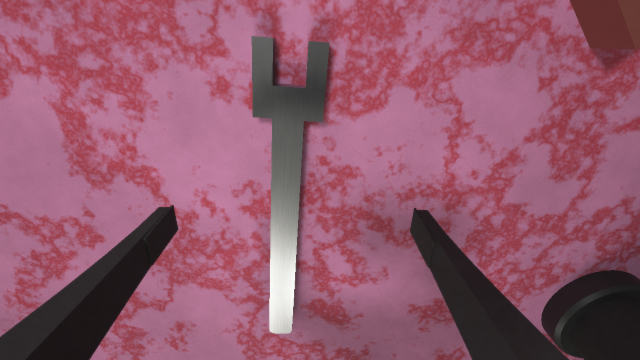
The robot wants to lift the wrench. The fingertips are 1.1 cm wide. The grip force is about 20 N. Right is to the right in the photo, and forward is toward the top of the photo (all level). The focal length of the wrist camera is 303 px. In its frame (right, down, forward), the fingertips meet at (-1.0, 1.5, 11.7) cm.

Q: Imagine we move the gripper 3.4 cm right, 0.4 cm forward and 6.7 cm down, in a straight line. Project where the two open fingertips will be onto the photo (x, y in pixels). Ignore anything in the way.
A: (281, 148) and (436, 151)

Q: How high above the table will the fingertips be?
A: 3.1 cm

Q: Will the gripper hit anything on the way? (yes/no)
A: no
